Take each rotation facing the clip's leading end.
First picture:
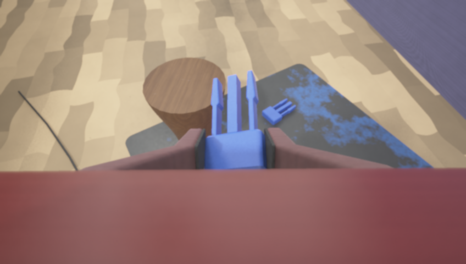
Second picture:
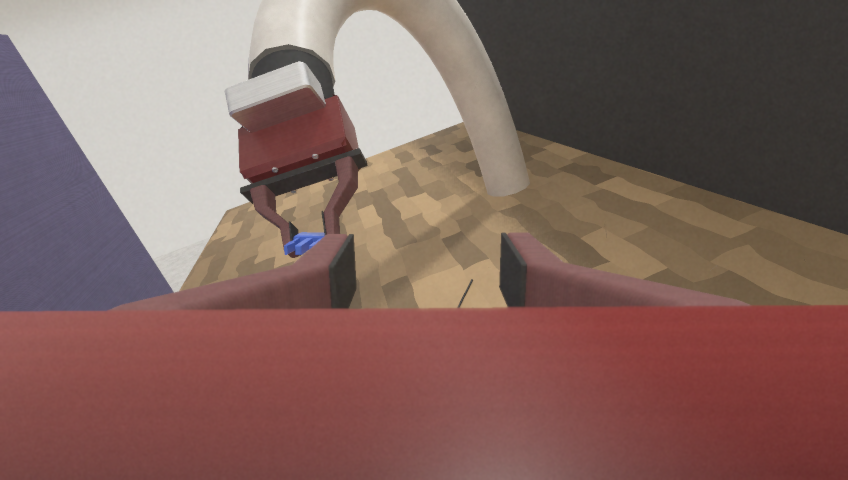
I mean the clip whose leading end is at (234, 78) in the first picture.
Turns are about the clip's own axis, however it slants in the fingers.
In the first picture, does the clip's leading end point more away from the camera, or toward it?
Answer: away
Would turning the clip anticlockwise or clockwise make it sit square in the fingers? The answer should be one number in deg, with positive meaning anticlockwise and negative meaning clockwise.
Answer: 18.9
